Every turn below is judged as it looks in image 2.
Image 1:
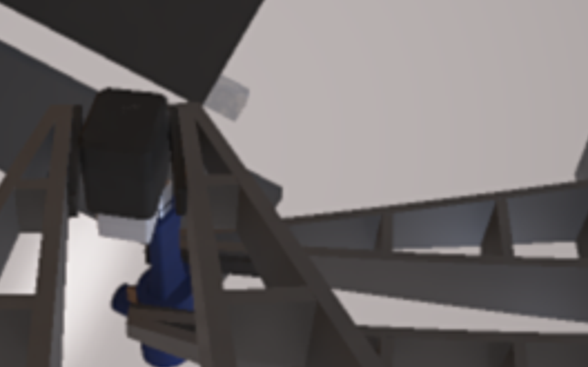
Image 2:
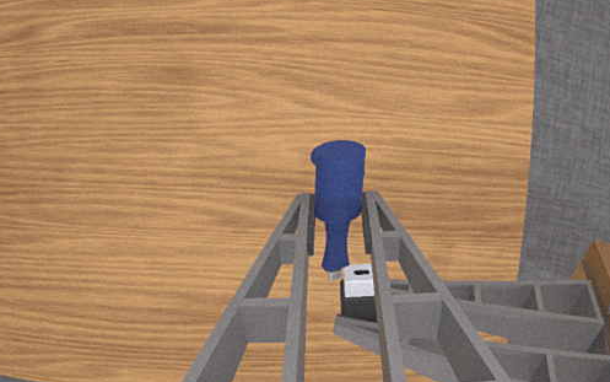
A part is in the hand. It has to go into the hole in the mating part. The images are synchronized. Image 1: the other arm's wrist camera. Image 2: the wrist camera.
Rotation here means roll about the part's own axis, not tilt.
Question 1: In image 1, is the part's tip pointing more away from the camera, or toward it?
Toward
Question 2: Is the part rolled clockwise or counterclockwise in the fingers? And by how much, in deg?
Counterclockwise, 25 degrees
